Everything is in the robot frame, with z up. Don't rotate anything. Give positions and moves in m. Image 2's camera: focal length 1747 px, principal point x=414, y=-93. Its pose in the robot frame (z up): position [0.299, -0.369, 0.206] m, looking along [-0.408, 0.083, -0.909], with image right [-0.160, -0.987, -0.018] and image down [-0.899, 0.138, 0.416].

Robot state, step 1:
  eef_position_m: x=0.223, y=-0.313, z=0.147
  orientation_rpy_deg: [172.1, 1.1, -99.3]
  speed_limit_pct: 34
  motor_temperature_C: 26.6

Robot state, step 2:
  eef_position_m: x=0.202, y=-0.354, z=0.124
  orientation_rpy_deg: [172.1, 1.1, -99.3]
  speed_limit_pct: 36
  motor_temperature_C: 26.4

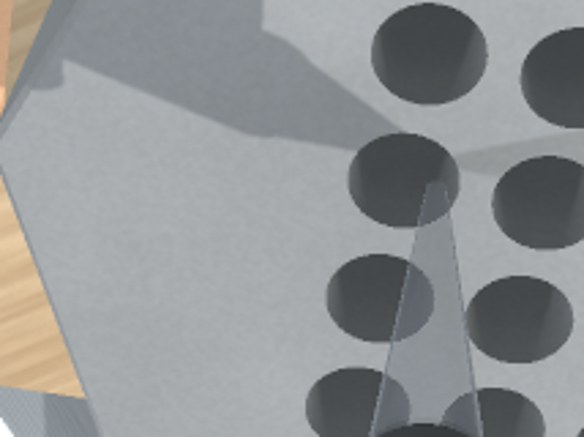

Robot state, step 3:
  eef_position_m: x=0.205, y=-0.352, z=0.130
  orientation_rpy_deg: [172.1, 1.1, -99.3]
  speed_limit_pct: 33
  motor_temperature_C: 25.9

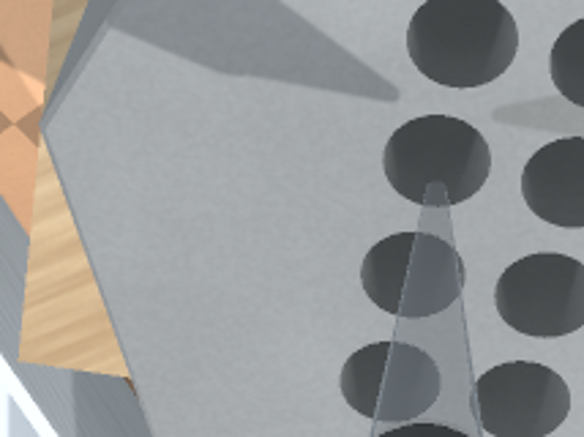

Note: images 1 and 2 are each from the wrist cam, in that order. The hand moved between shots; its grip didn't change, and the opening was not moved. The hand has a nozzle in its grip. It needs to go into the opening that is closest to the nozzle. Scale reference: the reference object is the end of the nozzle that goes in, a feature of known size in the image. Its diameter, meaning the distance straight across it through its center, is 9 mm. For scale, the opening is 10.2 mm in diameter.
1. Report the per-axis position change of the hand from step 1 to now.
x=-0.018, y=-0.039, z=-0.017

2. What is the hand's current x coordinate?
0.205

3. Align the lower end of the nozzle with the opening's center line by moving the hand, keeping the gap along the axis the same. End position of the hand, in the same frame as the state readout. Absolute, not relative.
x=0.201, y=-0.351, z=0.130
